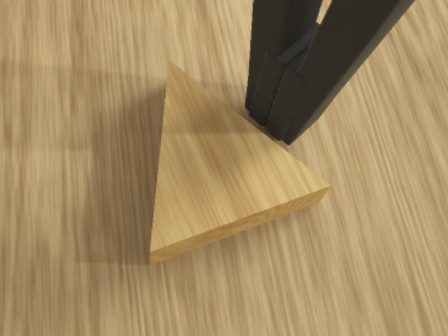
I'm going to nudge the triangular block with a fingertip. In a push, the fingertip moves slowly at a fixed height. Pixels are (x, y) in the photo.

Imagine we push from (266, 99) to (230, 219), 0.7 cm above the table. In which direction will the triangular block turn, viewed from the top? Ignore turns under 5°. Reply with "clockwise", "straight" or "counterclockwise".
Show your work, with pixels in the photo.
In the photo, it goes mostly down.
The center of mass is at (213, 169).
The push's line passes right of the center of mass.
Pushing down, right of the center of mass, turns it clockwise.
Answer: clockwise
